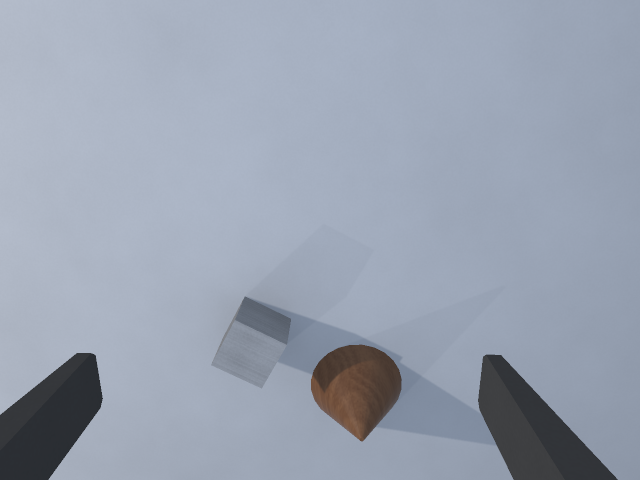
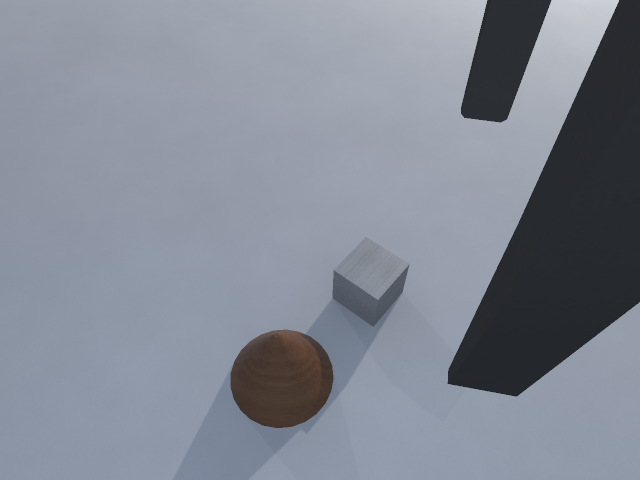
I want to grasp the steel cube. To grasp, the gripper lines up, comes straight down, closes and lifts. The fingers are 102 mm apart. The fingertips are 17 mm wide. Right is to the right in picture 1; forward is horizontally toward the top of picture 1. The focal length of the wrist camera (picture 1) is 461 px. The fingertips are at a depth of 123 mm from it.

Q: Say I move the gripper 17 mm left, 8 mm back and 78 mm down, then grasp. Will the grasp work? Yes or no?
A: No
